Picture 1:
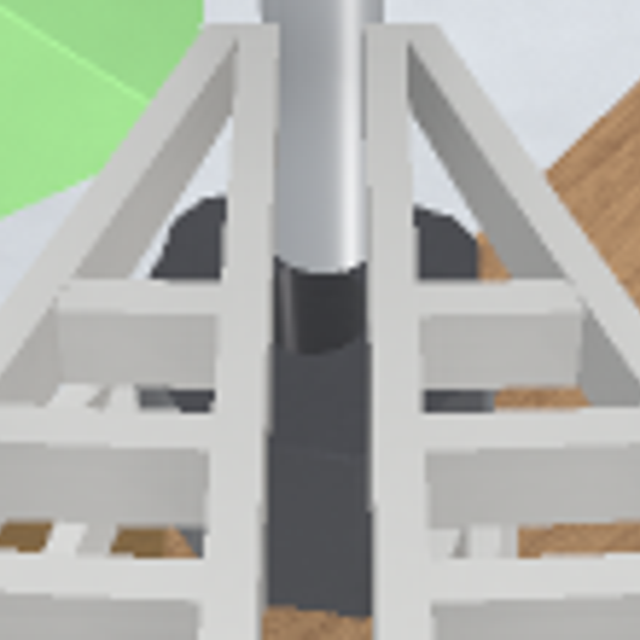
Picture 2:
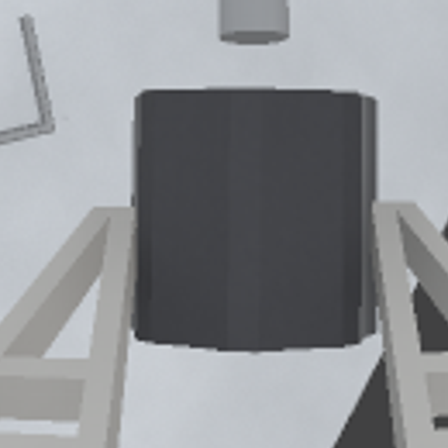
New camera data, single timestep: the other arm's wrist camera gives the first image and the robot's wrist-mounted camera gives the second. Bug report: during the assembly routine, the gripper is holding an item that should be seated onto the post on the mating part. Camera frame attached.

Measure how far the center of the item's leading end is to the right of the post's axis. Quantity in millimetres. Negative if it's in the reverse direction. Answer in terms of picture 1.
-1
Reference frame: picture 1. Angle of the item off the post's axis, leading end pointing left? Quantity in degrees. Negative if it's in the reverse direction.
2
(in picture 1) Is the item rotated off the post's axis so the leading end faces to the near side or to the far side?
near side
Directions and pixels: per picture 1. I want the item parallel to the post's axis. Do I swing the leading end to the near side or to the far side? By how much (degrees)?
far side, 5 degrees
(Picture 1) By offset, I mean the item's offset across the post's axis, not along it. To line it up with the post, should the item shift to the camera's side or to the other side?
the other side
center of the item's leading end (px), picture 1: [312, 308]
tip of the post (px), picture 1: [323, 232]
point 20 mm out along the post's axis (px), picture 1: [325, 435]
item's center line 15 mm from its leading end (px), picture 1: [321, 436]
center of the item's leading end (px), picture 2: [254, 96]
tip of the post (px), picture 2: [253, 37]
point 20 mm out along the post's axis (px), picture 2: [256, 261]
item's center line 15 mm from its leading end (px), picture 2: [252, 266]
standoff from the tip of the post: 6 mm
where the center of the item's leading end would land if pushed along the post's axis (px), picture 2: [253, 34]
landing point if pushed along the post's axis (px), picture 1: [311, 246]
